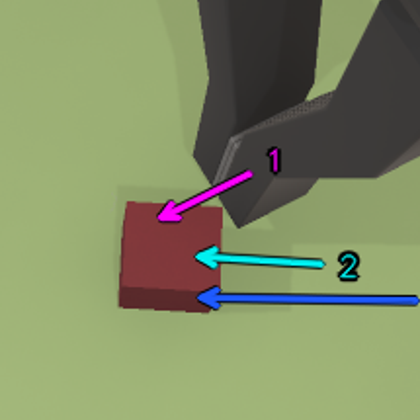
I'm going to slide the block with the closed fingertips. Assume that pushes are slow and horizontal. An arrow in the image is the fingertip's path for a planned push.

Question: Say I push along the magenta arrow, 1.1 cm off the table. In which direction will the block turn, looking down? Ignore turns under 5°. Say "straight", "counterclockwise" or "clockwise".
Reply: counterclockwise
